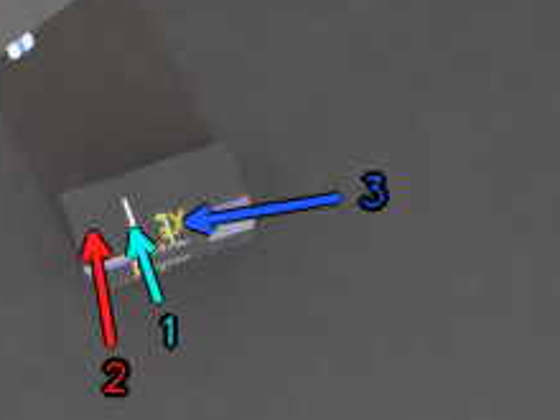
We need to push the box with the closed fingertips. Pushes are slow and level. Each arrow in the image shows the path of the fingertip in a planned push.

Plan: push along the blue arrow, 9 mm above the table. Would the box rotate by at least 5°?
No.
